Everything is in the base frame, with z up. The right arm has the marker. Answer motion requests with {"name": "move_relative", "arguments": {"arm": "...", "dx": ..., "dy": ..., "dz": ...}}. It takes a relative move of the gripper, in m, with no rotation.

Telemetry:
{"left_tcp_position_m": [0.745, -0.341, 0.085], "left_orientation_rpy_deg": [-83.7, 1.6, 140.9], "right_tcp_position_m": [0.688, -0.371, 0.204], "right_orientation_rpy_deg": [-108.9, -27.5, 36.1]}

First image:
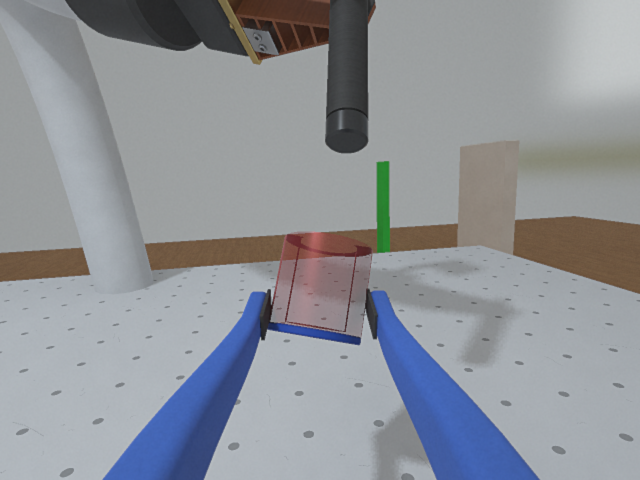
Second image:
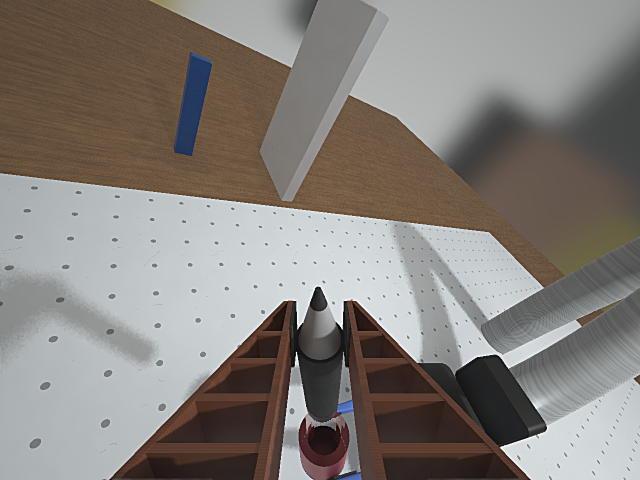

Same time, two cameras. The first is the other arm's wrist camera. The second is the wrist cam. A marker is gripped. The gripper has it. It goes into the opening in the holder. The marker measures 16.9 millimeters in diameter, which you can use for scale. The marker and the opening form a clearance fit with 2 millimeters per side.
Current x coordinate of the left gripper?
0.745 m
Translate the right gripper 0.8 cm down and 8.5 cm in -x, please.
{"name": "move_relative", "arguments": {"arm": "right", "dx": -0.085, "dy": 0.000, "dz": -0.008}}
